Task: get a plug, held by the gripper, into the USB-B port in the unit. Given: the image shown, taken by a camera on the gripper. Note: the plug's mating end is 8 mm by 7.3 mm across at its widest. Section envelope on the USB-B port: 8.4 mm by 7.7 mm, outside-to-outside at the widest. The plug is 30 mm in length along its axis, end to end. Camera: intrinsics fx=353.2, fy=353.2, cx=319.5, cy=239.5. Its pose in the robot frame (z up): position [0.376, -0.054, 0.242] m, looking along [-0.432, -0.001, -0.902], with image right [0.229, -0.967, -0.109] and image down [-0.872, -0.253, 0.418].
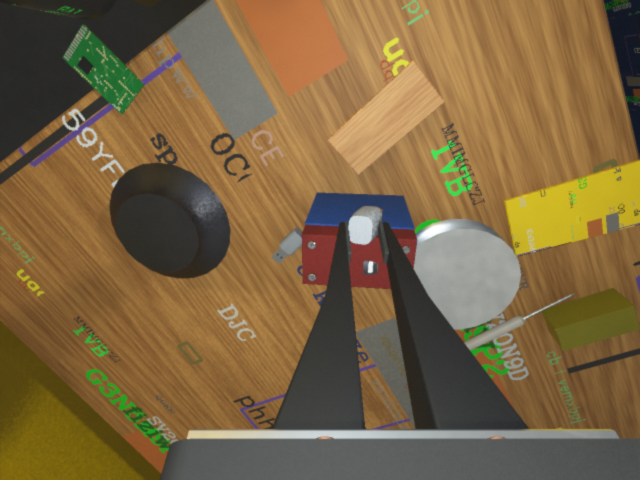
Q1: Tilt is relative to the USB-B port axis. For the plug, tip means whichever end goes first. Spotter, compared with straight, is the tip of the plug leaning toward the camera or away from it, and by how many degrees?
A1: Away from the camera, 10°
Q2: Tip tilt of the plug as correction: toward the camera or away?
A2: As correction, the tip should be tilted 10° toward the camera.
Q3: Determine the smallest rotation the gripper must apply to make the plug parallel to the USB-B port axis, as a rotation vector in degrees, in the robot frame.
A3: [15, -5, 0]
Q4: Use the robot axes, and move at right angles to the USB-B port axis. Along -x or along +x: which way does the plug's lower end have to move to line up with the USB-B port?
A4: -x
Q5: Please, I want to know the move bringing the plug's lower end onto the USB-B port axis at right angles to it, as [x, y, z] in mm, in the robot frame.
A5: [-33.3, -8.0, 0.0]
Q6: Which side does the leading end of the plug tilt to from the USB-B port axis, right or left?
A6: right
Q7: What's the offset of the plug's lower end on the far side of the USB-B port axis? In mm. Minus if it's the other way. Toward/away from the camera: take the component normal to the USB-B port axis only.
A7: -34
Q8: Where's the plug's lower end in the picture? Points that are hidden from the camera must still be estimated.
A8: (375, 214)
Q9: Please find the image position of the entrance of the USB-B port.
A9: (370, 268)
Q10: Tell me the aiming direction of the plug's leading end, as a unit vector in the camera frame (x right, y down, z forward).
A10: [0.34, -0.27, 0.90]
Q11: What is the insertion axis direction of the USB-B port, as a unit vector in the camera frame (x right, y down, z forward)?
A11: [0.11, -0.42, 0.90]
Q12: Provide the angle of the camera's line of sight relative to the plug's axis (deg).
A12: 16
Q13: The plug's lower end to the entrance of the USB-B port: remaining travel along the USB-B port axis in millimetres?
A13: 10 mm
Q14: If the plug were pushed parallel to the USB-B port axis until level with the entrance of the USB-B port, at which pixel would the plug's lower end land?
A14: (374, 207)
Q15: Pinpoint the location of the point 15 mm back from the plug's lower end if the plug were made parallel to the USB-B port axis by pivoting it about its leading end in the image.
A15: (376, 227)
